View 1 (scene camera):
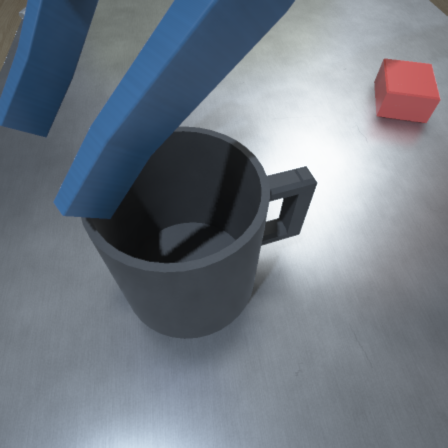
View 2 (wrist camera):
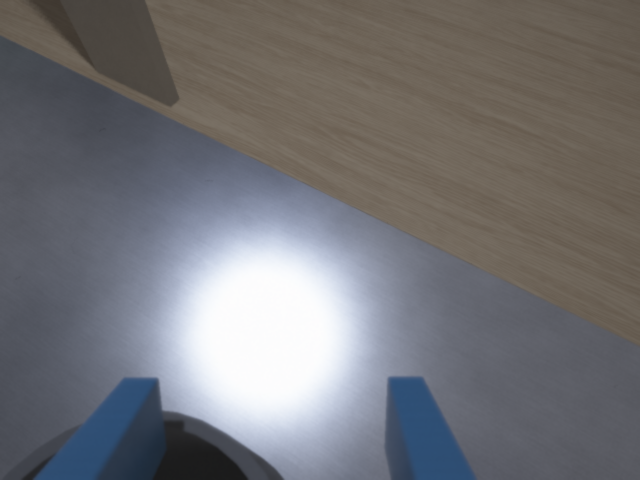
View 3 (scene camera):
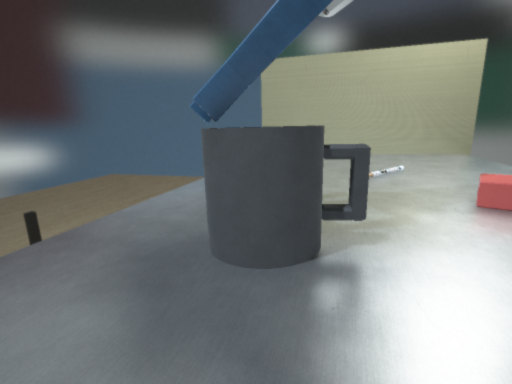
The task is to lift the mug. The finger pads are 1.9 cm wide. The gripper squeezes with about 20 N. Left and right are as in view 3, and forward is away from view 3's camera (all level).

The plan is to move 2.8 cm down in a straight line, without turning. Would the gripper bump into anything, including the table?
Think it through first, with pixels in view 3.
Path of the gripper's tip: (201, 113) to (203, 152)
Height above the table: 9.0 cm to 6.2 cm
After 0.9 cm, a finger hits the mug at (207, 128).
Answer: Yes.
